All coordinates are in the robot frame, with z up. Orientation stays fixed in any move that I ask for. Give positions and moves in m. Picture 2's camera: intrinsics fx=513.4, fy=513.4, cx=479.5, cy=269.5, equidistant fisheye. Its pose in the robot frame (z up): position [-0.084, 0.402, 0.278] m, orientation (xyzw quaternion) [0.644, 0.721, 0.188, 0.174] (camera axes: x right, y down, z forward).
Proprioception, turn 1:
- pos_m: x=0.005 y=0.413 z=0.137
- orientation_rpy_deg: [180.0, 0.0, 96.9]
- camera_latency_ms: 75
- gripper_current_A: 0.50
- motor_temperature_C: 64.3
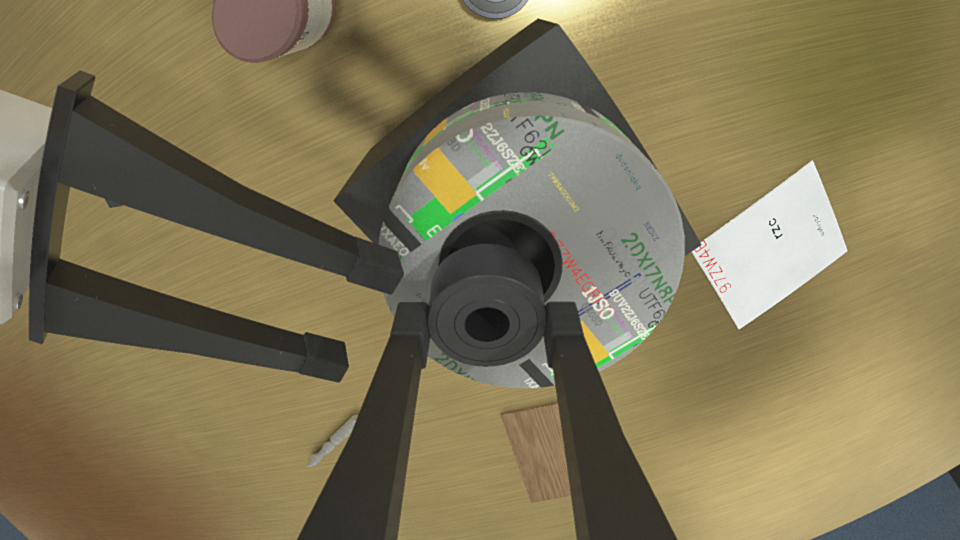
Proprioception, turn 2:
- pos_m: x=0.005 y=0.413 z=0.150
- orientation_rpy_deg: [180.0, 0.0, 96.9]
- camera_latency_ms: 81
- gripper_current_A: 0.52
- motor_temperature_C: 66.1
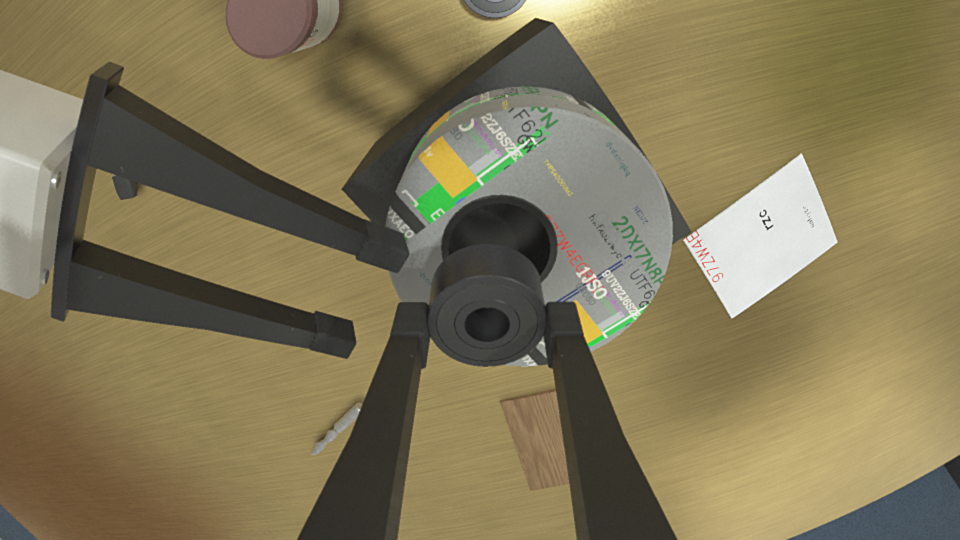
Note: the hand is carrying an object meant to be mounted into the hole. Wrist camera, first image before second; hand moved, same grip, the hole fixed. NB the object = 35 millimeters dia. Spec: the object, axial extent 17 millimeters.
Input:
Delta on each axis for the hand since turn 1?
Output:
x=0.000 y=0.000 z=0.013

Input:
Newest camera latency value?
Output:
81 ms

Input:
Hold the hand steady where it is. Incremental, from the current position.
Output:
x=0.000 y=0.000 z=0.000
